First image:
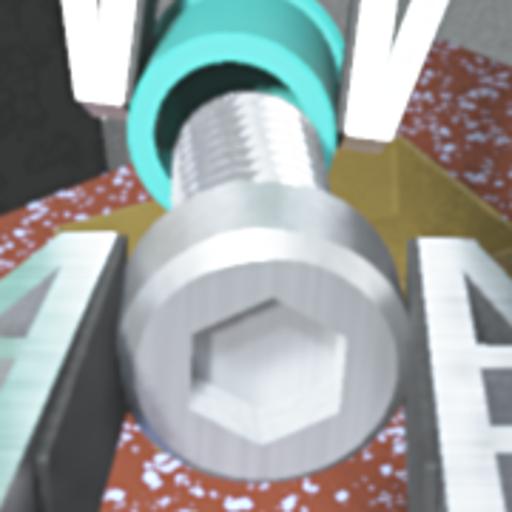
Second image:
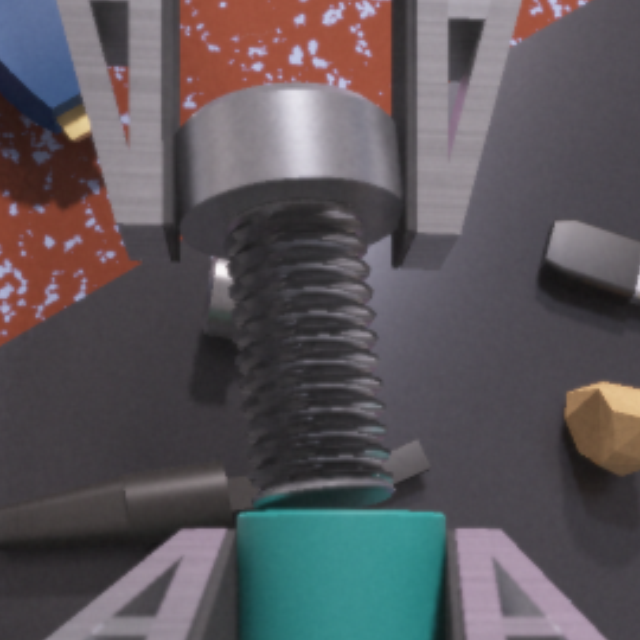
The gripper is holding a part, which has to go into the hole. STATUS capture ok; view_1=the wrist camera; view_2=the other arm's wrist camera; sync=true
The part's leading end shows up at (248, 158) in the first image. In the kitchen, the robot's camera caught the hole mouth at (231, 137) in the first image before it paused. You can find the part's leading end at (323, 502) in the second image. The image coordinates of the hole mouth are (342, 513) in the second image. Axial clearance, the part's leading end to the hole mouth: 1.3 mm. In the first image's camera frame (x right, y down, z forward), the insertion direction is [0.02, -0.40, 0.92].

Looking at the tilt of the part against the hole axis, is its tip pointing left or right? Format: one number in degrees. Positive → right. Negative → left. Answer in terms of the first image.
-7
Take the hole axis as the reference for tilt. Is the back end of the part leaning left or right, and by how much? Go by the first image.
Right, 7°
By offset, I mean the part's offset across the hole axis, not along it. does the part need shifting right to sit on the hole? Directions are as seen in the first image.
no
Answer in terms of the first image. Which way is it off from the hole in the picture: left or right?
Right
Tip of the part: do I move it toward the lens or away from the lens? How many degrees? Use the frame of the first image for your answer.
Away from the lens, 6°
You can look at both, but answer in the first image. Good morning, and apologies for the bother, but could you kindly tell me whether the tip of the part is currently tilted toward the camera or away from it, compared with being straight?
Toward
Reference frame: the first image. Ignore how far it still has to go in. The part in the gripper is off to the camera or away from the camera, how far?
Away from the camera, 1 mm.
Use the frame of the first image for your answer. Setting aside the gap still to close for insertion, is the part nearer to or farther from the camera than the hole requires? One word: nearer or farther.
farther
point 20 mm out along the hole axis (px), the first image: (215, 200)
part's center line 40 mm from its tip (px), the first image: (265, 362)
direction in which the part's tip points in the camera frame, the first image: [-0.08, -0.51, 0.86]
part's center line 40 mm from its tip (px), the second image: (284, 145)
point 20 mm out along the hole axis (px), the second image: (341, 324)
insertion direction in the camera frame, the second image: [0.00, 1.00, 0.02]
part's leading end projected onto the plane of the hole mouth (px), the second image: (323, 514)
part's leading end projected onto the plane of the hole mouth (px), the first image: (248, 154)
